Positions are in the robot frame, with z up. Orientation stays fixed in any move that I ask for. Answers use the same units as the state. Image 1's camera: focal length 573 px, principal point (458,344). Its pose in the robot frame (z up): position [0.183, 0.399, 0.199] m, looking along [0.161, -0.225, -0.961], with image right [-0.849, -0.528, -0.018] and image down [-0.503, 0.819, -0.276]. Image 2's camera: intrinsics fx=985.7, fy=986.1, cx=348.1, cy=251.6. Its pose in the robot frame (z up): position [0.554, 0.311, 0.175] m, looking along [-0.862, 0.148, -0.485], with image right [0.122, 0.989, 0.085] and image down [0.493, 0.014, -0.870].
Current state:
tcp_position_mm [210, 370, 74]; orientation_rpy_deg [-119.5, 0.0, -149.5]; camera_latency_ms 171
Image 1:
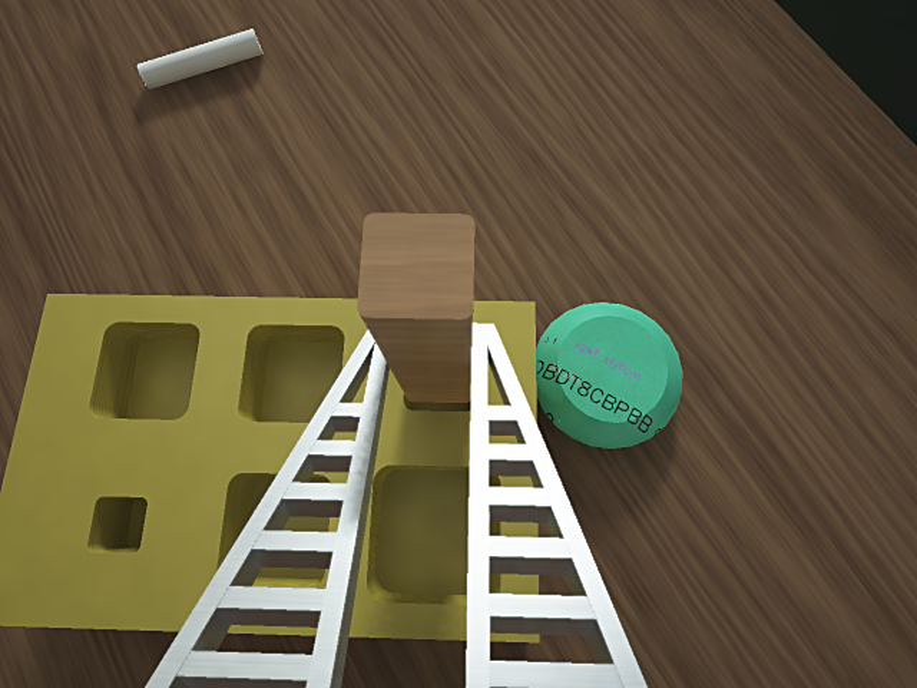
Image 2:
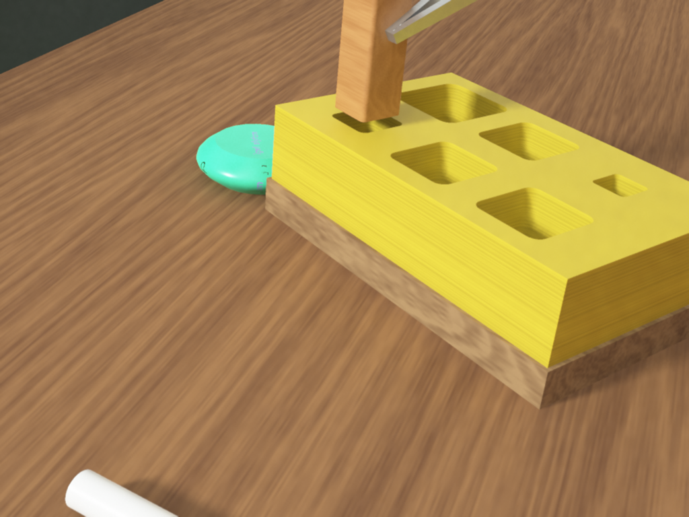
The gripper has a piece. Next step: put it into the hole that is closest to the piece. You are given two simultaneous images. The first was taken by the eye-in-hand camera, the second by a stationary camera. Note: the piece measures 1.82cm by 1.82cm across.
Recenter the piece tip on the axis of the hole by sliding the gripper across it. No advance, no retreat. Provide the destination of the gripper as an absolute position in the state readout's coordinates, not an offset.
[210, 370, 74]
